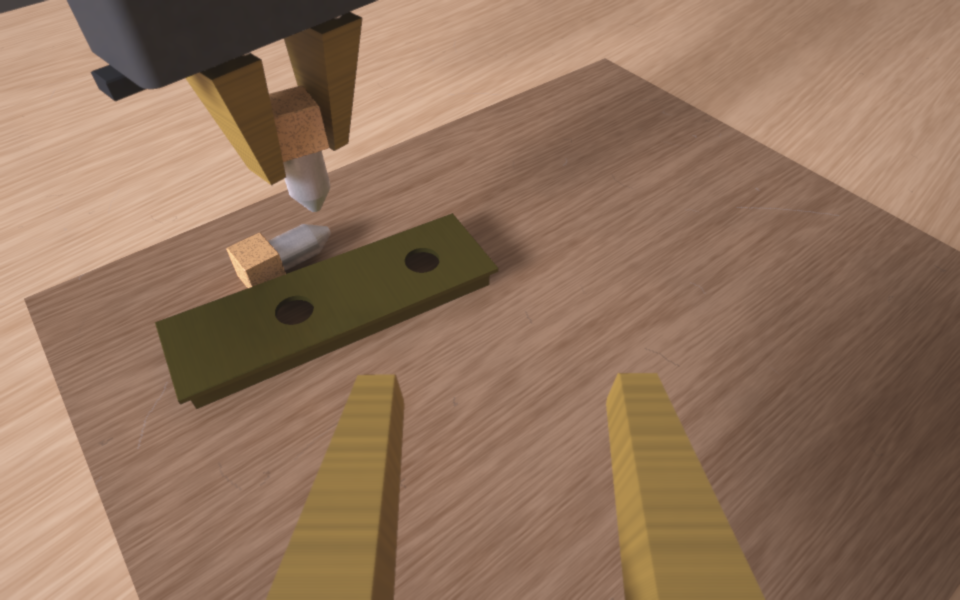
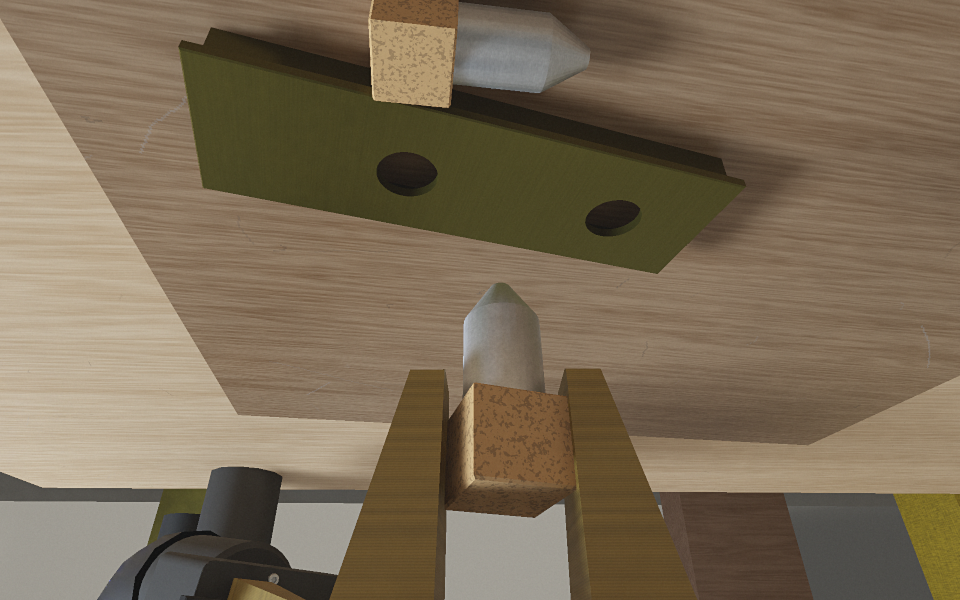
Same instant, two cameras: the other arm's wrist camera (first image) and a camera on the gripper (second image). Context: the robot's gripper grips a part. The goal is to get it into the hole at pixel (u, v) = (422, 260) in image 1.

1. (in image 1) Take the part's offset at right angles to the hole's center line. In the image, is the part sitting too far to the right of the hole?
No
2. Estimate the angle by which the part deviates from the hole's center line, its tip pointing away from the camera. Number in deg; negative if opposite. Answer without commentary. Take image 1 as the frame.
-4
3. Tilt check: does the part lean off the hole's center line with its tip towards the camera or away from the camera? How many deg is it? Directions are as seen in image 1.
towards, 4°
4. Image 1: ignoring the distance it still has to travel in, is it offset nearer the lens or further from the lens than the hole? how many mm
nearer the lens, 1.3 mm
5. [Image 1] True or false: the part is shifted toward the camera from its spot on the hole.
True
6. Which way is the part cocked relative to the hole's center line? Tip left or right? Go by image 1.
right
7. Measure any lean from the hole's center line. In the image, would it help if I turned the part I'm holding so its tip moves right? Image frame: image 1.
No
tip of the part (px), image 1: [315, 208]
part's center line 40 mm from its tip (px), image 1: [290, 120]
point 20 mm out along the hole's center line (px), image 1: [419, 229]
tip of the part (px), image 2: [500, 288]
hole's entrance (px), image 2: [613, 219]
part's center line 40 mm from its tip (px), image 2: [506, 459]
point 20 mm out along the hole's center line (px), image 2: [622, 273]
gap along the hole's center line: 40.3 mm
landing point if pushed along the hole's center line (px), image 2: [497, 162]
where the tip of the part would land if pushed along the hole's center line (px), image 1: [332, 275]
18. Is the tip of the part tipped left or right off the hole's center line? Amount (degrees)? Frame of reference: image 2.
left, 1°
